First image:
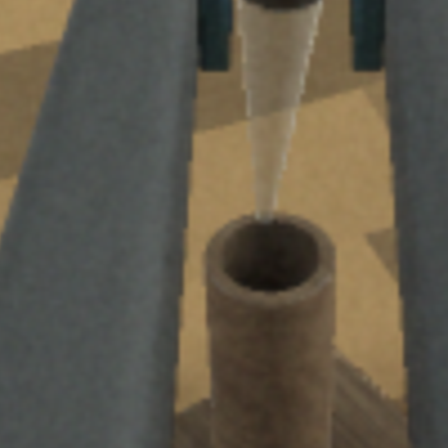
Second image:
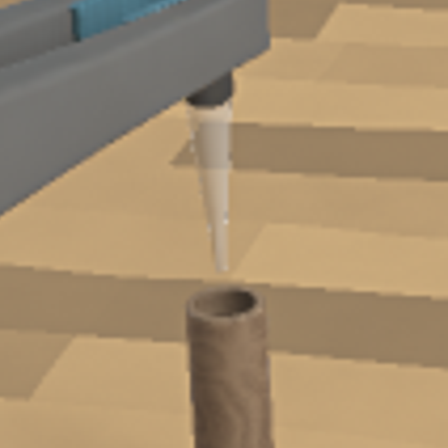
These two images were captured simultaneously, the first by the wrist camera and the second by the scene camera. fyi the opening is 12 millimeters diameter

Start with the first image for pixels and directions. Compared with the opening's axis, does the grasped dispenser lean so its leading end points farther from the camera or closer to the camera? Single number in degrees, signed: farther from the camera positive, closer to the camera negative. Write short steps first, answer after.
If it were straight, the grasped dispenser would be seen about 44° from end-on
It's seen about 40° from end-on
Its rear end leans 44 - 40 = 4° closer to the camera, so its leading end points farther from the camera
Answer: 4
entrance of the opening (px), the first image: (270, 255)
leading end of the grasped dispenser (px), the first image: (264, 218)
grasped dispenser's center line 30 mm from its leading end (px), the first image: (277, 32)
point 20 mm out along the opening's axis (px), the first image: (268, 133)
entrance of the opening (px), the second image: (225, 302)
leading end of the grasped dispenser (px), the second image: (220, 270)
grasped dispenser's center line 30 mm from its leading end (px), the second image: (210, 130)
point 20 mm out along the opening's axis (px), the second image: (220, 206)
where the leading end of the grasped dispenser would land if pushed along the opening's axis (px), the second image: (222, 302)
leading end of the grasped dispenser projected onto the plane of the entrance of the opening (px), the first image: (264, 256)
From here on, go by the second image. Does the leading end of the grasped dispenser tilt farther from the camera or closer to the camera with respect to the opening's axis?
farther
